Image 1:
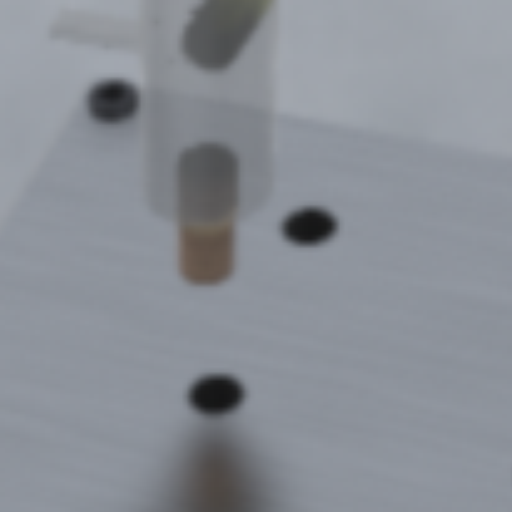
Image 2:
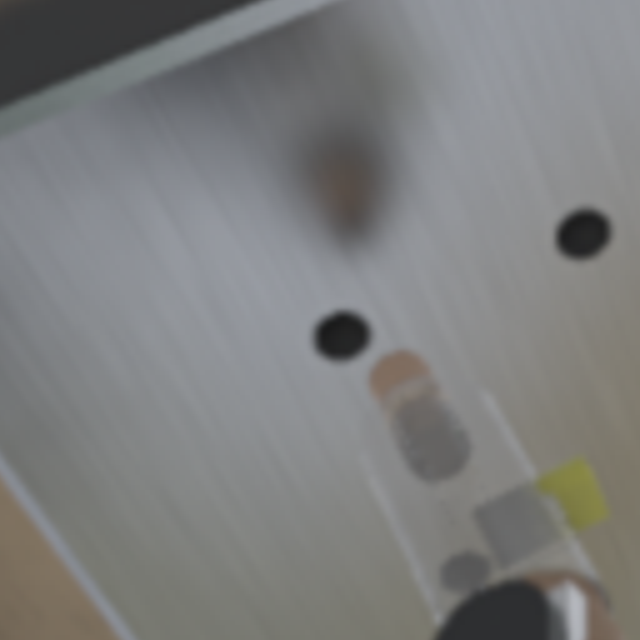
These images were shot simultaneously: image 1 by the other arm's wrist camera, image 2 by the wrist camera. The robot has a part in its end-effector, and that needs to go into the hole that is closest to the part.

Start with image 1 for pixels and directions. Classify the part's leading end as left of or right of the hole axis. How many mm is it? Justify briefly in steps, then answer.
Tip at (206, 268), hole at (215, 394)
Gap along the axis ≈ 13.3 mm
Pushed straight in, it lands at (209, 360)
Its miss has a component of 5.1 px left
Scale that way ≈ 10.0 px/mm
Offset = 5.1 / 10.0 = 0.5 mm
Answer: Left, 0.5 mm

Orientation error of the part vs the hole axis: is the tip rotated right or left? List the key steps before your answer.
Tip at (206, 268)
20 mm back along its center line: (208, 103)
If it were straight, that would be at (201, 117)
The difference has a component of 6.6 px right
At about 10.97 px/mm, that's 6.6 / 10.97 = 0.6 mm
Its back end leans asin(0.6 / 20) = 2° that way, so its tip points left
Answer: Left

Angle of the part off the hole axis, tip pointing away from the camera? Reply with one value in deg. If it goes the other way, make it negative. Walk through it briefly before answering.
Tip at (206, 268)
20 mm back along its center line: (208, 103)
If it were straight, that would be at (201, 117)
The difference has a component of 14.0 px away from the camera
At about 7.28 px/mm, that's 14.0 / 7.28 = 1.9 mm
Its back end leans asin(1.9 / 20) = 5° that way, so its tip points towards the camera
Answer: -5

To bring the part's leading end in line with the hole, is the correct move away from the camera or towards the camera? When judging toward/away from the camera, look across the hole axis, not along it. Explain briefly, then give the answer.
Image 1: tip at (206, 268), hole at (215, 394)
Image 2: tip at (398, 376), hole at (342, 336)
Let g be the gap along the axis, d the offset away from image 1's camera, and s the offset to the right in image 1
s ≈ -0.5 mm
In image 1 it looks 12.6 mm out along the axis: 0.67 g + 0.74 d = 12.6
In image 2 it looks 4.7 mm out along the axis: 0.55 g - 0.46 d + 0.7 s = 4.7
Solving: g = 13.3 mm, d = 5.0 mm
Answer: Towards
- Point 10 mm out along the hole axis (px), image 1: (213, 326)
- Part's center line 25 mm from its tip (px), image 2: (480, 531)
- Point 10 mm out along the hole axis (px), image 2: (359, 394)
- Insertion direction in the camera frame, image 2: [-0.30, -0.63, 0.72]
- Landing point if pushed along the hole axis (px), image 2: (373, 299)
